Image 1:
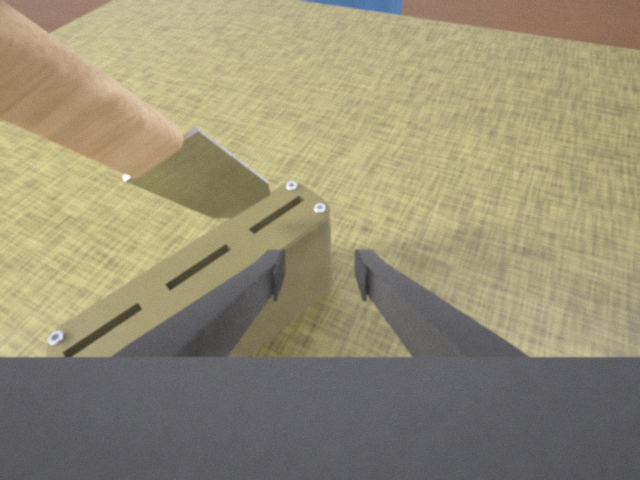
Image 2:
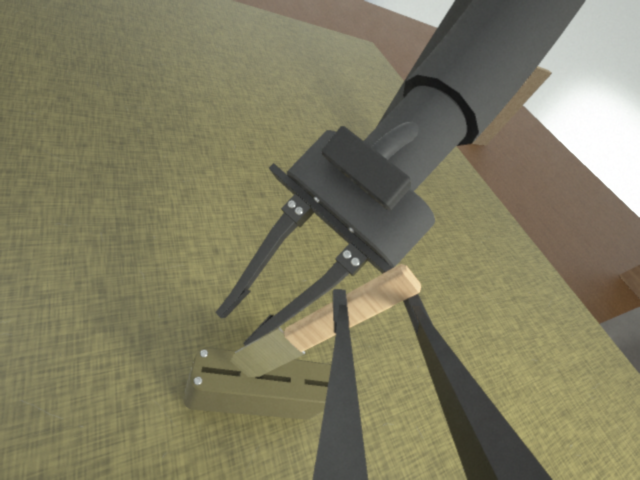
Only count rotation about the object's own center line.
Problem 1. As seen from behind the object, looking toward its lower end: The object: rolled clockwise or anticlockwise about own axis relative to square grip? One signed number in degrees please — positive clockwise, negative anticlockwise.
11
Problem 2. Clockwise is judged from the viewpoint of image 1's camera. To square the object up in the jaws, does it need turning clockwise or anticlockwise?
anticlockwise
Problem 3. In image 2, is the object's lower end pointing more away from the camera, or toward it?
away
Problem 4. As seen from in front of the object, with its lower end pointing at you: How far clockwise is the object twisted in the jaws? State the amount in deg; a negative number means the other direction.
-11
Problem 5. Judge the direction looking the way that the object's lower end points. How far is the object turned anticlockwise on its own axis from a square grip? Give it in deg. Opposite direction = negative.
-11
